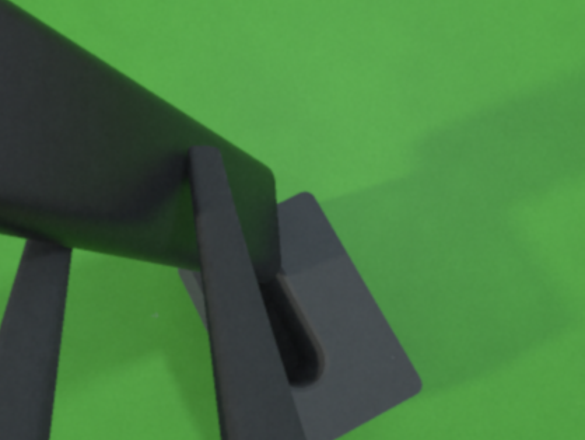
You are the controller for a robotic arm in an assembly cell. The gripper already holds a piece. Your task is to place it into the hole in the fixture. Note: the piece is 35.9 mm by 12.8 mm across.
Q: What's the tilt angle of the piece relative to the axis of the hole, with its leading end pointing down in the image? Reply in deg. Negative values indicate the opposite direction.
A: -1
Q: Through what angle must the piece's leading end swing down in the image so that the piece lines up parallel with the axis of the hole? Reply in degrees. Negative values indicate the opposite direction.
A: 1
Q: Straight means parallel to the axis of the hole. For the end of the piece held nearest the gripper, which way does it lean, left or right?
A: left
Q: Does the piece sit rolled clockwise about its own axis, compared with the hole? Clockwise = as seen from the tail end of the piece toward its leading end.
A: yes
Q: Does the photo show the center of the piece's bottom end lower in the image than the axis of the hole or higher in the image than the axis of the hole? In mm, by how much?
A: 28.1 mm higher
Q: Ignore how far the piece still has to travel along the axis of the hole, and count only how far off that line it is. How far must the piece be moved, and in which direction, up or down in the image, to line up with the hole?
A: 28.1 mm down
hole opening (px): (278, 320)
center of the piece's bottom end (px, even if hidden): (258, 221)
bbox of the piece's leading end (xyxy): [240, 167, 278, 278]
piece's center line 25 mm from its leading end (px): (225, 207)
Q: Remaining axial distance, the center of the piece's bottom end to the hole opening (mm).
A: Unclear when looking along the axis: probably 0 to 10 mm. A look from the side would help.
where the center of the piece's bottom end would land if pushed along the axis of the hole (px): (256, 223)
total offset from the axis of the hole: 28.4 mm
